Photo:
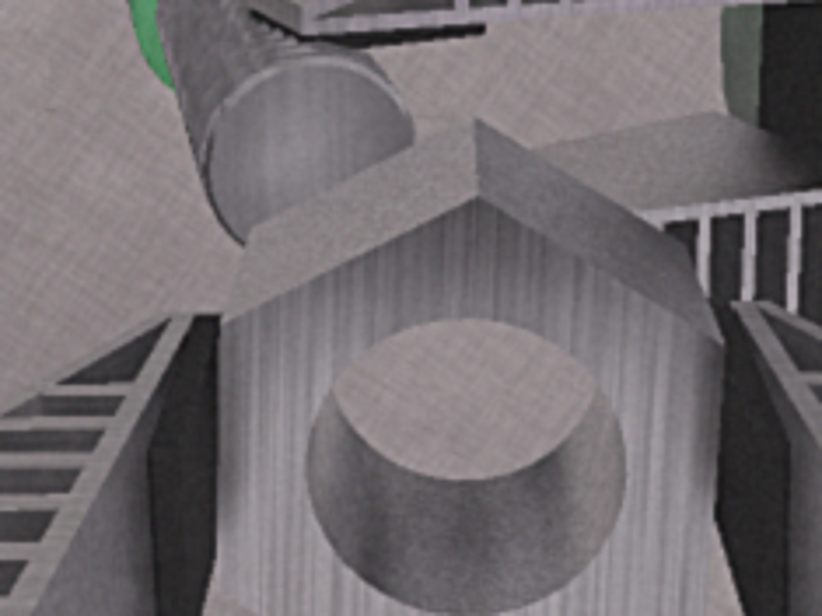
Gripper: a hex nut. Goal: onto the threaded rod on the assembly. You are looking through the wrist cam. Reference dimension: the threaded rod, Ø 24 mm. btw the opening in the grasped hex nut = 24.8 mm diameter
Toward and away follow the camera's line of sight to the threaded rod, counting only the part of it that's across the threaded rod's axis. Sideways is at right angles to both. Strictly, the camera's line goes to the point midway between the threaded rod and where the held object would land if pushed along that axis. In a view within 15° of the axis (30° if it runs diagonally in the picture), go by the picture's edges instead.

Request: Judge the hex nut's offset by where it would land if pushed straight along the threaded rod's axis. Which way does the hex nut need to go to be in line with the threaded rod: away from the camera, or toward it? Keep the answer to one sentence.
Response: It needs to go toward the camera.
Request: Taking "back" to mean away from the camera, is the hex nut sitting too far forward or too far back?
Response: too far back
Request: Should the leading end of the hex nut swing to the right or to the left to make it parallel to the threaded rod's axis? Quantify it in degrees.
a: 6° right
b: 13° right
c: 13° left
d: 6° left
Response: c
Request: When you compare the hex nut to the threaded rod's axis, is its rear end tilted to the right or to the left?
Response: left
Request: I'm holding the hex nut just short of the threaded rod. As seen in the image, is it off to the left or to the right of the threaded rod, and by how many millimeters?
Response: To the right, 4 mm
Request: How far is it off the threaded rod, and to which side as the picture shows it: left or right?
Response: 4 mm to the right
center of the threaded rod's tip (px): (313, 165)
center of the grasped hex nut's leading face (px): (463, 352)
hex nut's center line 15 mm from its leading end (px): (465, 435)
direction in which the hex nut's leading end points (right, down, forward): [0.02, -0.17, 0.99]
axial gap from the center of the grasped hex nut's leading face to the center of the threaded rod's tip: 28 mm
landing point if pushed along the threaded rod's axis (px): (396, 239)
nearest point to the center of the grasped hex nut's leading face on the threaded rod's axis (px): (366, 266)
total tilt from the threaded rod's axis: 14°
